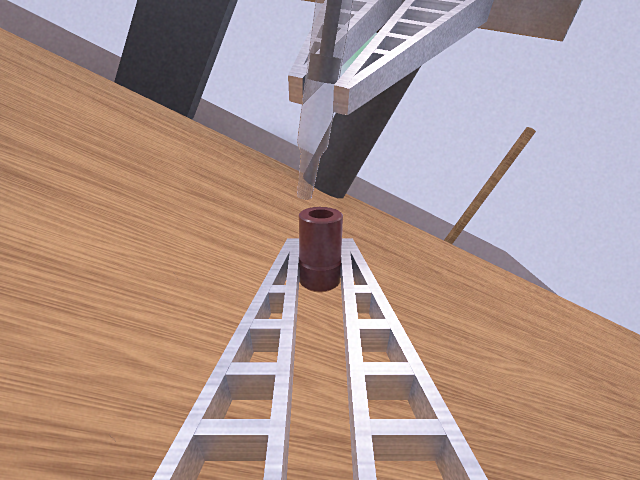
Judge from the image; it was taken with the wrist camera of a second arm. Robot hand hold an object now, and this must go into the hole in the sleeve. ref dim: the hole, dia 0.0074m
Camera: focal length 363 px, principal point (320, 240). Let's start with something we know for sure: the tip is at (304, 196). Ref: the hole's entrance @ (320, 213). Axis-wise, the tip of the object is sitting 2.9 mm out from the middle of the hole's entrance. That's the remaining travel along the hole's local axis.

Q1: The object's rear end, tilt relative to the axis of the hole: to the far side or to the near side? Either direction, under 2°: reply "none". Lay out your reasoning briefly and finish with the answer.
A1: If it were straight, the object would be seen about 72° from end-on
It's seen about 68° from end-on
Its rear end leans 72 - 68 = 4° to the near side, so its tip points to the far side
Answer: near side

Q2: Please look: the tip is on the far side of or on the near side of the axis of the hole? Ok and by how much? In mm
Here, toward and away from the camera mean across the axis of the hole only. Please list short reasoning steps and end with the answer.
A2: Tip at (304, 196), hole at (320, 213)
Gap along the axis ≈ 2.9 mm
Pushed straight in, it lands at (304, 205)
Its miss has a component of 8.1 px to the far side
Scale that way ≈ 1.15 px/mm
Offset = 8.1 / 1.15 = 7.0 mm
Answer: 7.0 mm to the far side

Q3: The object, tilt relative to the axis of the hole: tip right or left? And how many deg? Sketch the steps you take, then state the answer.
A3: Tip at (304, 196)
30 mm back along its center line: (320, 94)
If it were straight, that would be at (303, 92)
The difference has a component of 16.1 px right
At about 3.67 px/mm, that's 16.1 / 3.67 = 4.4 mm
Its rear end leans asin(4.4 / 30) = 8° that way, so its tip points left
Answer: 8° left

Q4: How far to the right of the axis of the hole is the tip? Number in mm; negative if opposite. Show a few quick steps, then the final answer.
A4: Tip at (304, 196), hole at (320, 213)
Gap along the axis ≈ 2.9 mm
Pushed straight in, it lands at (304, 205)
Its miss has a component of 16.6 px left
Scale that way ≈ 3.29 px/mm
Offset = 16.6 / 3.29 = 5.0 mm
Answer: -5.0

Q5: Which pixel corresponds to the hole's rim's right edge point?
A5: (333, 213)

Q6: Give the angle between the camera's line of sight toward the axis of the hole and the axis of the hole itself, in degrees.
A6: 69

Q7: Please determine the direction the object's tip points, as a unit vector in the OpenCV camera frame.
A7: [-0.16, 0.87, 0.47]
